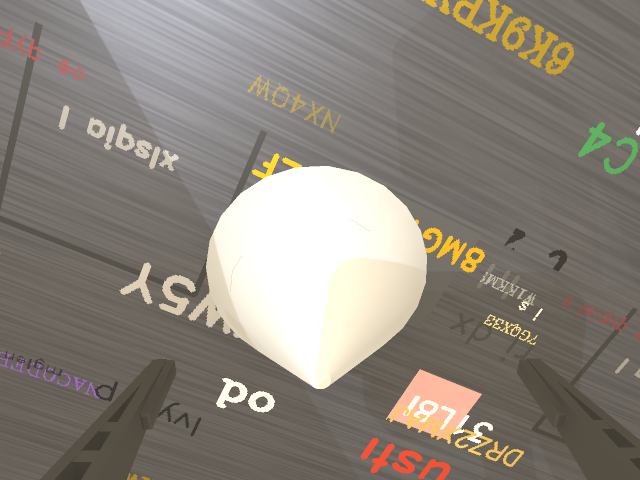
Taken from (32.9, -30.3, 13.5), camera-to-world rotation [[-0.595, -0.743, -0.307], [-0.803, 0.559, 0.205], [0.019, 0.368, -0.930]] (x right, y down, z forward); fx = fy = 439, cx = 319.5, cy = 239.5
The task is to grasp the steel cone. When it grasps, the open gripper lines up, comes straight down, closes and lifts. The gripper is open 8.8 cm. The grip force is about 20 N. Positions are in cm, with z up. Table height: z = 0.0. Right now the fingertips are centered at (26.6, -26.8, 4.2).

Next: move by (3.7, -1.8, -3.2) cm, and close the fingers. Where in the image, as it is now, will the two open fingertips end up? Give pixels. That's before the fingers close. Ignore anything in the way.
(164, 181) and (466, 183)

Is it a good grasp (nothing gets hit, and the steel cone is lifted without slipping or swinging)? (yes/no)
no
